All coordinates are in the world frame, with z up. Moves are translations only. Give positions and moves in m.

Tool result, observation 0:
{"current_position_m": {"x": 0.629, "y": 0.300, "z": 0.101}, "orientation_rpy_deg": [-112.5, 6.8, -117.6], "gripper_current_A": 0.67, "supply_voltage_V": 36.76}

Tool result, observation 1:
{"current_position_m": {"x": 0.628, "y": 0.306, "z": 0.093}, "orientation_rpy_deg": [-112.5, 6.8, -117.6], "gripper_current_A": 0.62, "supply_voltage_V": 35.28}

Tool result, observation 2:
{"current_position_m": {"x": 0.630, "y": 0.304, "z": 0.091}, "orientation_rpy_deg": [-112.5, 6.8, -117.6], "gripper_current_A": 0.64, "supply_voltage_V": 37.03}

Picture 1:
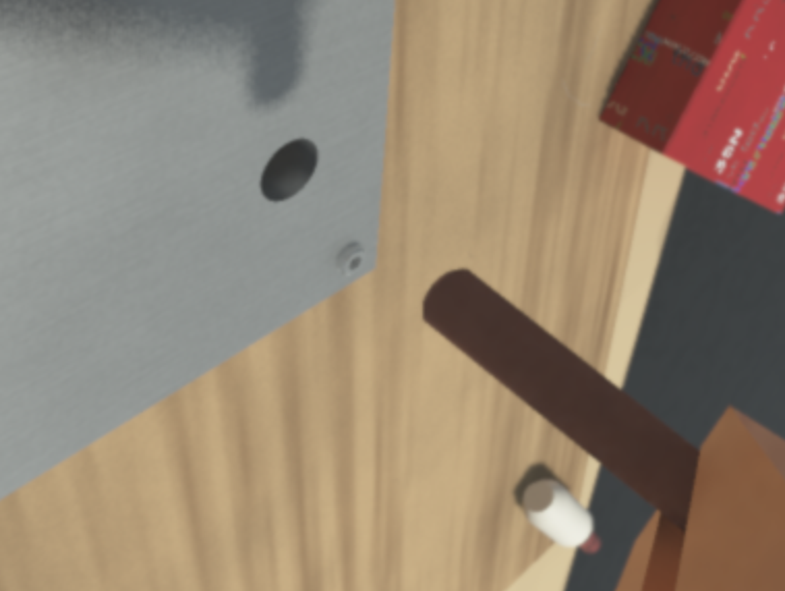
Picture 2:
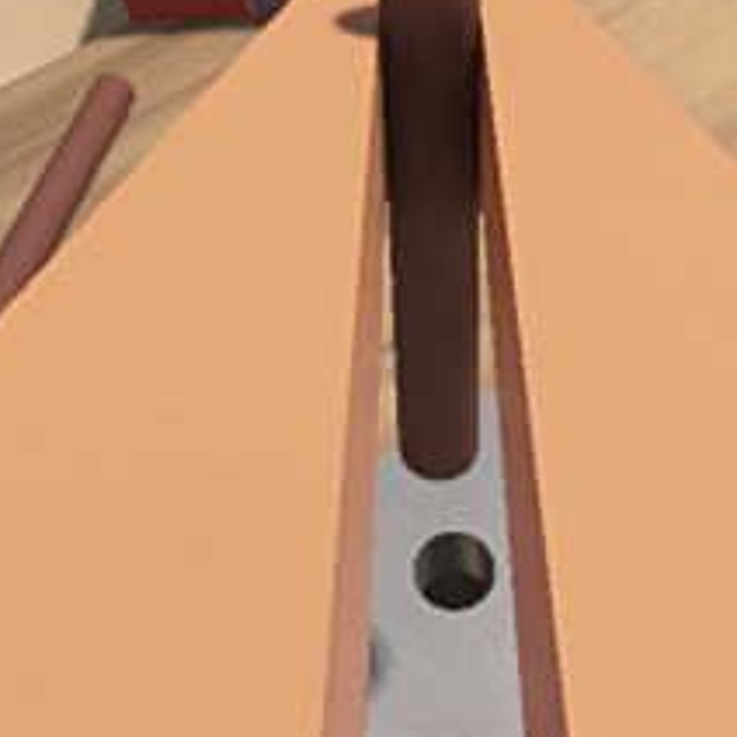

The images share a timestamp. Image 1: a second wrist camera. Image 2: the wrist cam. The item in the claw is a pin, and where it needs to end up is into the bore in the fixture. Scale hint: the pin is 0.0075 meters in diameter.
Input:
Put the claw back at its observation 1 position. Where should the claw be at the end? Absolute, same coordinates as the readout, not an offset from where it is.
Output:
{"x": 0.628, "y": 0.306, "z": 0.093}
